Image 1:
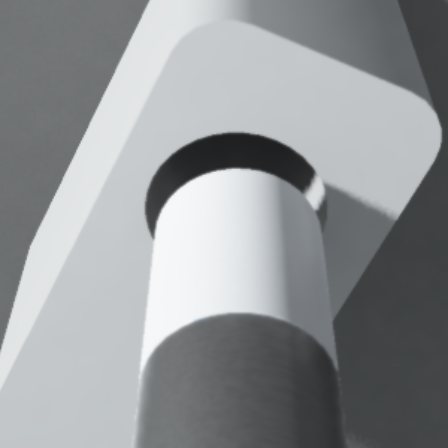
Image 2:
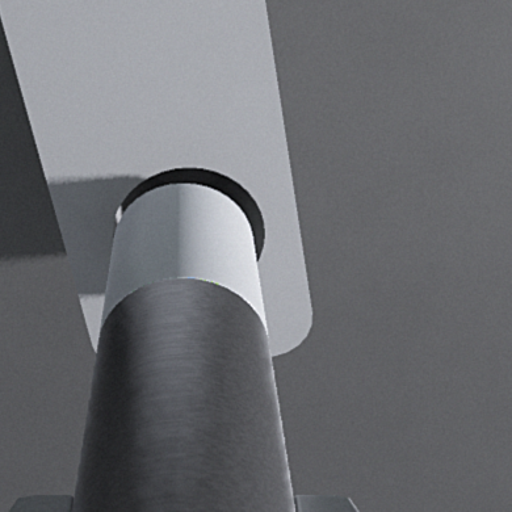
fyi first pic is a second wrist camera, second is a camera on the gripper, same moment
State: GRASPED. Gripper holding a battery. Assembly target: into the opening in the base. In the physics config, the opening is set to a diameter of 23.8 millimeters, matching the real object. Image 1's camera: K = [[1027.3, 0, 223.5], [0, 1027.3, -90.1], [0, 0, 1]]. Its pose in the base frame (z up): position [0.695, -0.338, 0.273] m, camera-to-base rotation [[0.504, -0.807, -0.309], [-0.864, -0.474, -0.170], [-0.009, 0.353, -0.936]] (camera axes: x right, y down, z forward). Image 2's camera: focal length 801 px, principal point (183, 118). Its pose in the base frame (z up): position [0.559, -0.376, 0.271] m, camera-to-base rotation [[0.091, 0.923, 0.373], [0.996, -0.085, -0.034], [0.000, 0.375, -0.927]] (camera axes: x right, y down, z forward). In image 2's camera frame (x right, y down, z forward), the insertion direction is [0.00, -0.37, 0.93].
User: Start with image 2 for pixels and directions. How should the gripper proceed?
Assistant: It's lined up and straight, so push it straight in.
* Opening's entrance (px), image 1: (236, 210)
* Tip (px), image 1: (238, 237)
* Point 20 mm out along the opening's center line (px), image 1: (236, 322)
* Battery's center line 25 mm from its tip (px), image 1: (239, 392)
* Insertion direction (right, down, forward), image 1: [0.01, -0.35, 0.94]
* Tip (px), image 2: (183, 244)
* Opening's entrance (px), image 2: (189, 235)
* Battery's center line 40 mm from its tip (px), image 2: (183, 443)
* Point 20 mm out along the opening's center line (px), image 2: (190, 312)
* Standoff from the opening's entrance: 3.8 mm
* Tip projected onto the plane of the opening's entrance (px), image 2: (183, 231)
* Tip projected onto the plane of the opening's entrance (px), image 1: (238, 218)
